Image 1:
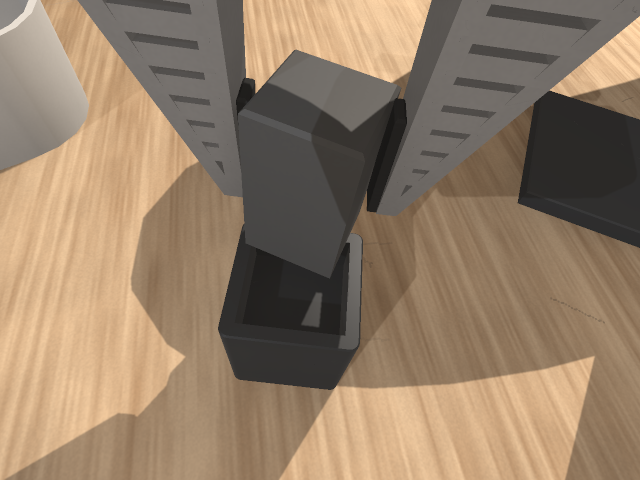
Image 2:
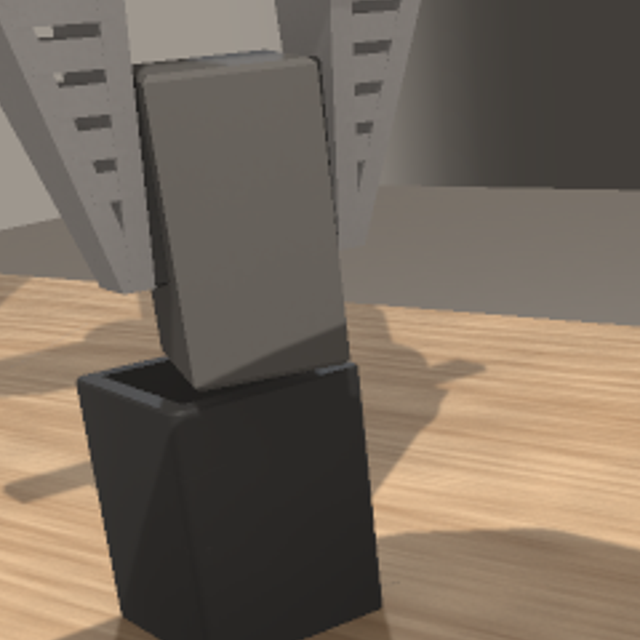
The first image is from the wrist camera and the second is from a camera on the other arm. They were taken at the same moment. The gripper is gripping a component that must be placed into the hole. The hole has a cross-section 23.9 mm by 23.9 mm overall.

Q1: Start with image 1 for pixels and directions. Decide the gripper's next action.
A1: Roll the component 17° counterclockwise, as seen from its upper end. Shift the component 12.0 mm toward the camera. Then guide it straight in.
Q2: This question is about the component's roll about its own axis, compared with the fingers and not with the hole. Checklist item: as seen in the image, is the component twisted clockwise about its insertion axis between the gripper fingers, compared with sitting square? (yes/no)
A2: Yes
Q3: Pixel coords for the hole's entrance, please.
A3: (296, 279)
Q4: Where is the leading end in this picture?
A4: (305, 229)
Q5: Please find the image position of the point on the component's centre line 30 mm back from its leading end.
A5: (320, 130)
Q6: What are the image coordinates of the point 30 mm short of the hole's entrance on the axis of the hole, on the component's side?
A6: (304, 197)
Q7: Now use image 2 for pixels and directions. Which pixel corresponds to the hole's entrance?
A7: (215, 370)
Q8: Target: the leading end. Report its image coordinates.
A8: (254, 359)
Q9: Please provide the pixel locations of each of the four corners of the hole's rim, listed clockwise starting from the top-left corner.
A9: (100, 376), (243, 342), (331, 365), (182, 404)
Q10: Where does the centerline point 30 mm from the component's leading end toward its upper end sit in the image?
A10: (219, 123)
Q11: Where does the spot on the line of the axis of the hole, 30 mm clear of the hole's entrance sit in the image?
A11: (181, 147)
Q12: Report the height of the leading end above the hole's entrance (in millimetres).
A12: 3.4 mm
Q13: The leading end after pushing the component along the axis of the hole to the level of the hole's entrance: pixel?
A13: (257, 385)
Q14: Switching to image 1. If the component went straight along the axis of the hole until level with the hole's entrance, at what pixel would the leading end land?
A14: (304, 236)
